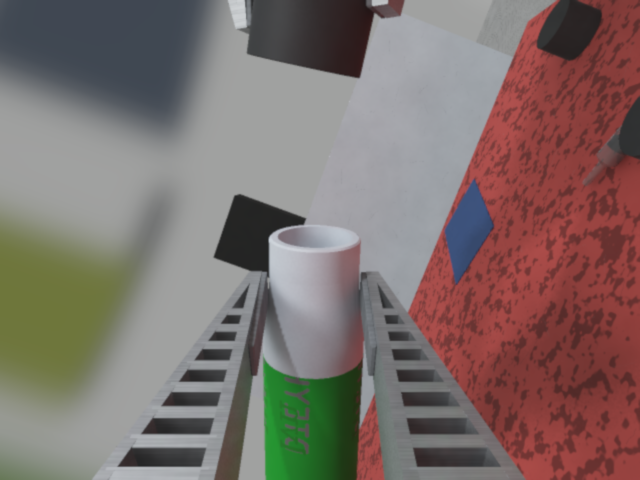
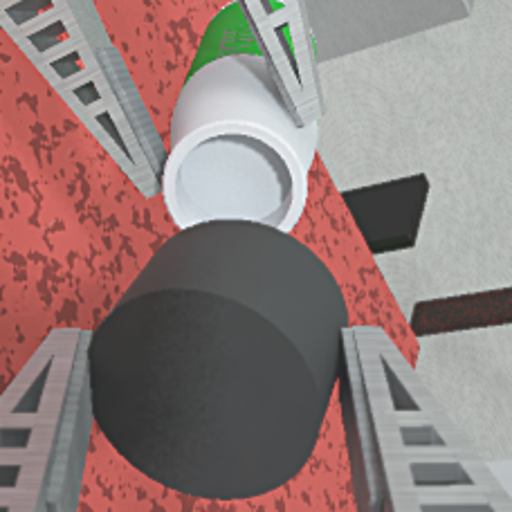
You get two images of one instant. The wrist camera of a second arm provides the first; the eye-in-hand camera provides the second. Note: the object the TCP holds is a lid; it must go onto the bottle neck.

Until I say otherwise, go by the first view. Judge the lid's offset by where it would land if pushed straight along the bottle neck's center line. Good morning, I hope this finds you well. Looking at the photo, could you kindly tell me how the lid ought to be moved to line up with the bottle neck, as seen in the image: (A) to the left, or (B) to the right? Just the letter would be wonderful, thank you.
B

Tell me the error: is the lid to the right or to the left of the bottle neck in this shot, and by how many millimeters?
To the left, 4.9 millimeters

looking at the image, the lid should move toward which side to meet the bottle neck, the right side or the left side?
the right side

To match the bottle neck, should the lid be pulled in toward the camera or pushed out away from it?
Pulled in

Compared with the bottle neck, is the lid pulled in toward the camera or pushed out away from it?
Pushed out

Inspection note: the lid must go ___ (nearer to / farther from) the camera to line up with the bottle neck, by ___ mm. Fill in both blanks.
Nearer to, 2.9 mm

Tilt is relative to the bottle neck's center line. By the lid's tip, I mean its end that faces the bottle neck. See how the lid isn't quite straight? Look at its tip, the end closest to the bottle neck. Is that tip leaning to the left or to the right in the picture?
Left

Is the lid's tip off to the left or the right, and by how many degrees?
The left, 10°

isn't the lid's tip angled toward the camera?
no

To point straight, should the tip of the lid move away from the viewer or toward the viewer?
toward

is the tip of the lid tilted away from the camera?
yes
